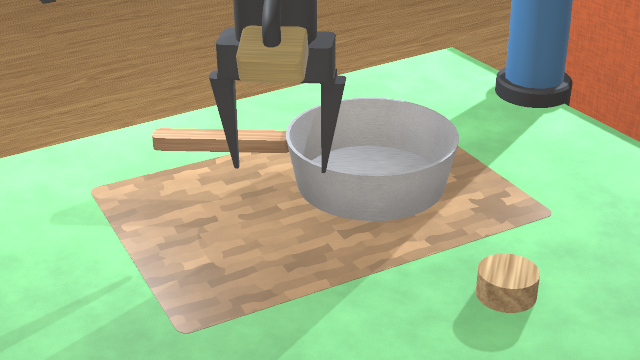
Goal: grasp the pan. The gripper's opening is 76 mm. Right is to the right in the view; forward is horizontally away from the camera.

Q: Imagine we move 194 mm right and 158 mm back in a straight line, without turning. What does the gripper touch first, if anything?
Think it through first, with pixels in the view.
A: Path of the gripper's tip: (280, 169) to (528, 269)
Height above the table: 55 mm to 55 mm
Nothing is in the way.
Answer: Nothing
